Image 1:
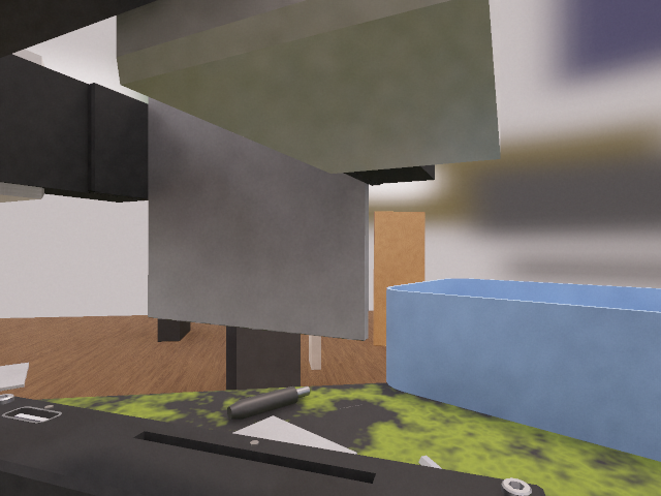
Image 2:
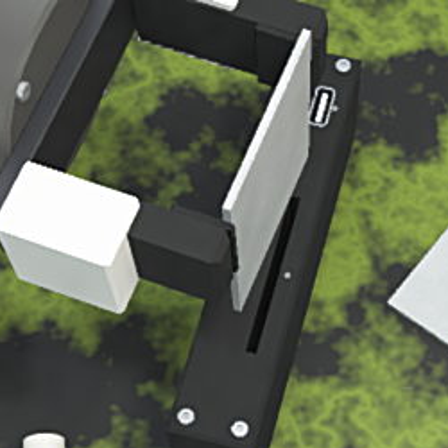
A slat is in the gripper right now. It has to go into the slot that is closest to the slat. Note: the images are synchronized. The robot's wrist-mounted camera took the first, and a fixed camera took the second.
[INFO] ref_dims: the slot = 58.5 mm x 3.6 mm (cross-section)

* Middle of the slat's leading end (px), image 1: x=244, y=326
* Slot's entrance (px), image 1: x=244, y=454
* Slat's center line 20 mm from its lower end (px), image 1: x=244, y=236
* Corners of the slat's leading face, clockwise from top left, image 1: x=148, y=317, x=155, y=316, x=367, y=338, x=363, y=341
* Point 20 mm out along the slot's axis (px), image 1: x=244, y=363
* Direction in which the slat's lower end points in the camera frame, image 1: [0.00, 1.00, 0.00]
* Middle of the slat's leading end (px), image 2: x=272, y=230
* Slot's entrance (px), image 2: x=273, y=272
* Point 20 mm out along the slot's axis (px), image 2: x=272, y=243
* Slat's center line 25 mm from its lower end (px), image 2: x=270, y=187
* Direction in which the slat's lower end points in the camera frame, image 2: [0.03, 0.33, 0.94]
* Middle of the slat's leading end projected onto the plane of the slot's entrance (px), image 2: x=273, y=272
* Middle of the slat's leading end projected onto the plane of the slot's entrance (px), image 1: x=243, y=454

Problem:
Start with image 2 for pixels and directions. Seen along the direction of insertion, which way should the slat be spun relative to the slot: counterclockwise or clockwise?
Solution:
It should be spun counterclockwise.

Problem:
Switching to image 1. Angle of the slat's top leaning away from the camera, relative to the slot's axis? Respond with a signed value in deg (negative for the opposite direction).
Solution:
-0.1

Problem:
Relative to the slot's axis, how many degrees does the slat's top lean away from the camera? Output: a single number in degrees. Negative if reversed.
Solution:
-0.1
